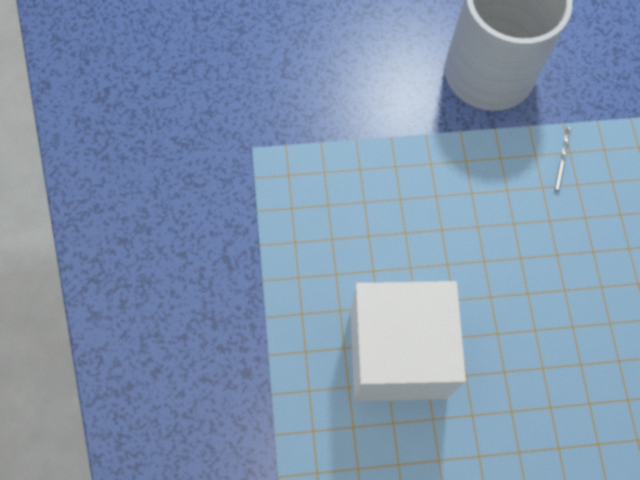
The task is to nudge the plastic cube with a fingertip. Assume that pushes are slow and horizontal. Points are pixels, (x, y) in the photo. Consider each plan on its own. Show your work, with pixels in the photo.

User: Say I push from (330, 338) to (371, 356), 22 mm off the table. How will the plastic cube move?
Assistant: Center of mass: (403, 343)
Looking along the push, its line passes 14 mm right of the center of mass.
Pushing on the right turns it counterclockwise.
Answer: It slides, and turns counterclockwise by about 10° (seen from above).

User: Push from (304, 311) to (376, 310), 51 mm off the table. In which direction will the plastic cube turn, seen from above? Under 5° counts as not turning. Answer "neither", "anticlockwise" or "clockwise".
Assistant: Center of mass: (403, 343)
Looking along the push, its line passes 18 mm left of the center of mass.
Pushing on the left turns it clockwise.
Answer: clockwise
